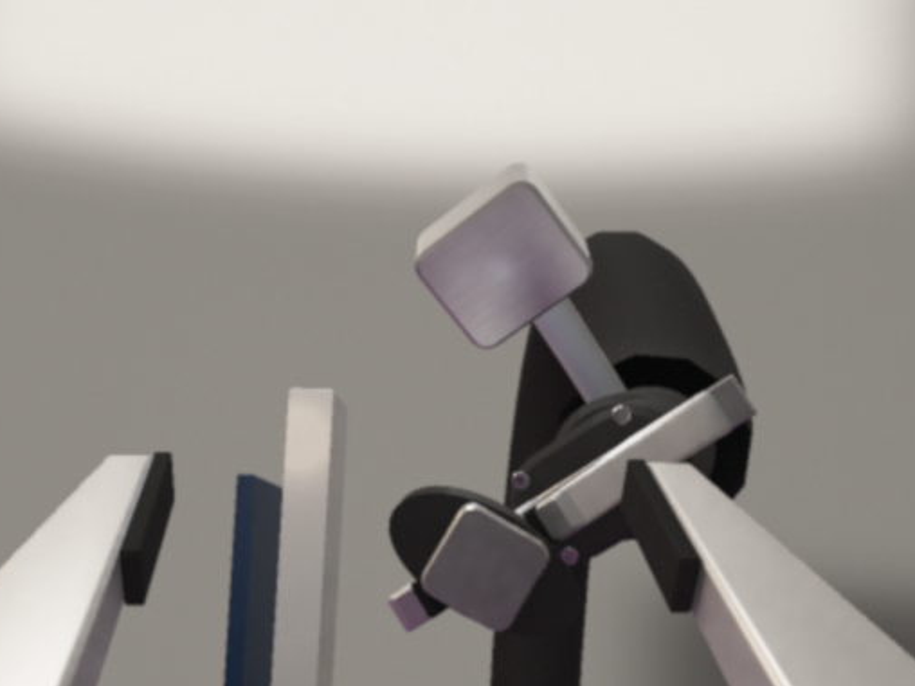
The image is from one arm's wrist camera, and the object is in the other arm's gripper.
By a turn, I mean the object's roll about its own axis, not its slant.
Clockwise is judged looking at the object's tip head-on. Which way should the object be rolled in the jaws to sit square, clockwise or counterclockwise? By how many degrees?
clockwise, 25 deg
